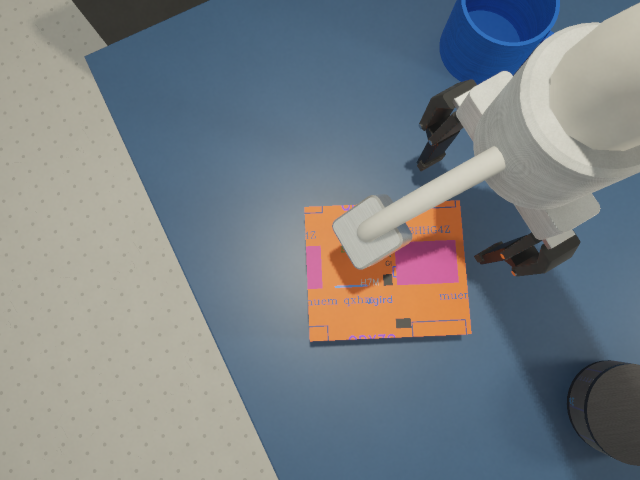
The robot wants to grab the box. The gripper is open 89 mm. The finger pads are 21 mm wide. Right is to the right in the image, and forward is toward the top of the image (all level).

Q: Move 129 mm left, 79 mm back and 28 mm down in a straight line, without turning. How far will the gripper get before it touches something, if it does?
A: About 12 mm
